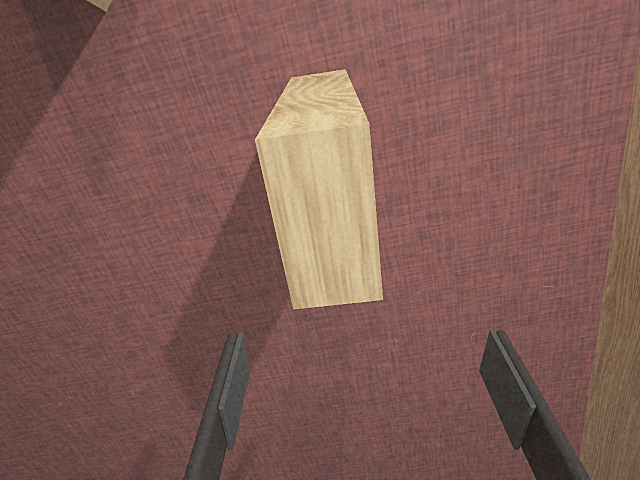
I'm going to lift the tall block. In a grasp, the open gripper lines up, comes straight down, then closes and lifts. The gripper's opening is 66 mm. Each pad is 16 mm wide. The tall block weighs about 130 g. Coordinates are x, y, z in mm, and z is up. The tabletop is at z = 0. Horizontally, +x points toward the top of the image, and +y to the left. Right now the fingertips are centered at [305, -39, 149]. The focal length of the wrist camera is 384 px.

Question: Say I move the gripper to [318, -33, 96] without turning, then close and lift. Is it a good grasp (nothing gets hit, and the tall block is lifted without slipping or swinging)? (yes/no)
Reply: yes
